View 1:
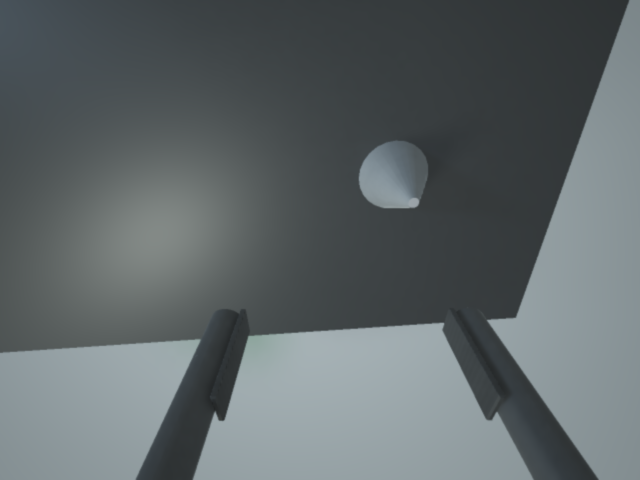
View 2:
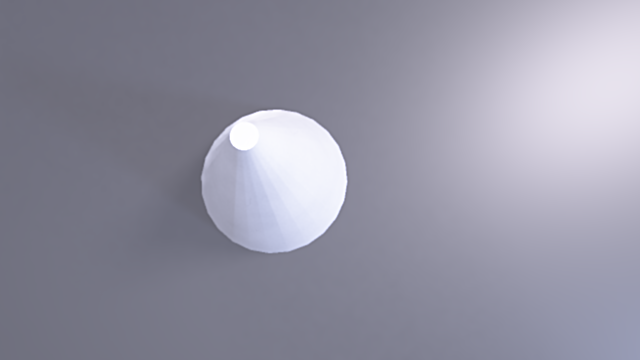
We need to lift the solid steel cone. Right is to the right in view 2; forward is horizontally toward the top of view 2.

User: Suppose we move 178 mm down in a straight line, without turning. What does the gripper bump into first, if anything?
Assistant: Nothing
